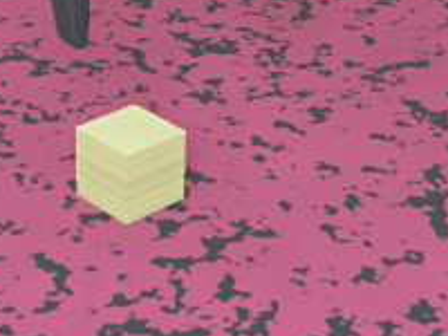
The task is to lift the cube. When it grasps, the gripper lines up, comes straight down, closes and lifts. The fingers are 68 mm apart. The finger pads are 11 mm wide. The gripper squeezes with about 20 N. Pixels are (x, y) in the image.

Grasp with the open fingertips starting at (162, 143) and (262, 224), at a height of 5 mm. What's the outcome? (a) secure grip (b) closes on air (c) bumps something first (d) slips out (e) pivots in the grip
b
